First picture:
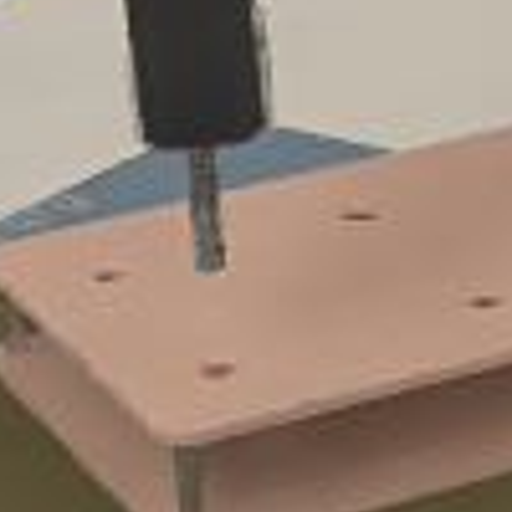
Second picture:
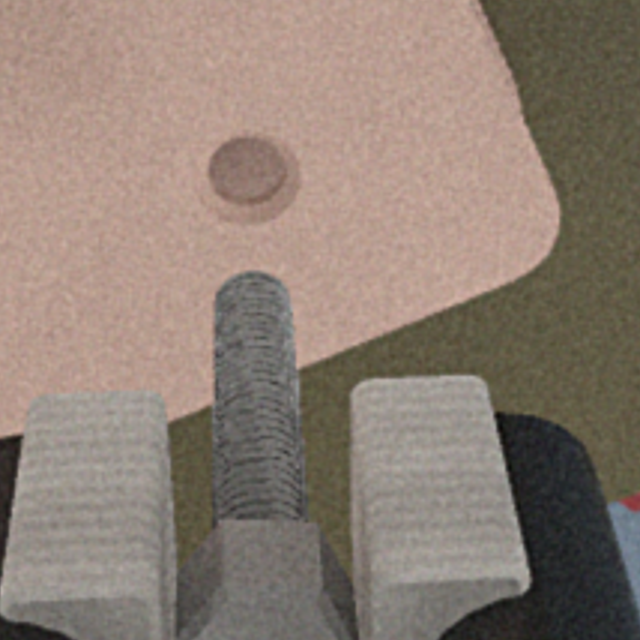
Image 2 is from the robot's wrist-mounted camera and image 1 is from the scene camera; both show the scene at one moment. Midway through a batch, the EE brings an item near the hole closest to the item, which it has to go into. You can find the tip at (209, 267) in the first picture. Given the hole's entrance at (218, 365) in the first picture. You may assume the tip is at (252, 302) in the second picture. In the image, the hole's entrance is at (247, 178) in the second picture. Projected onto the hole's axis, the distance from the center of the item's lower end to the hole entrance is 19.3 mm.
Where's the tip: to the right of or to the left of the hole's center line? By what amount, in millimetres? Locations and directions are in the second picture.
0 mm
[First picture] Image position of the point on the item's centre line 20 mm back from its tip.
(201, 163)
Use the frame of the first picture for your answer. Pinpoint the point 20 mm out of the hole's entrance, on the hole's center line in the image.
(210, 263)
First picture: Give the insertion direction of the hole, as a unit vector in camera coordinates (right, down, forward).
[0.06, 0.96, 0.26]
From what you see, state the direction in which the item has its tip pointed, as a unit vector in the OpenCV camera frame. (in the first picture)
[0.06, 0.96, 0.26]
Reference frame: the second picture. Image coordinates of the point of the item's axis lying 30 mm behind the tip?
(262, 580)
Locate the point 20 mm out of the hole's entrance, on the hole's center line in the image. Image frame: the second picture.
(251, 306)
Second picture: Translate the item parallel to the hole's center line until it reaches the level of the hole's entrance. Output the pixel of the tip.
(248, 179)
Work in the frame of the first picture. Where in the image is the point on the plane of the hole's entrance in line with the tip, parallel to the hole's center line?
(217, 365)
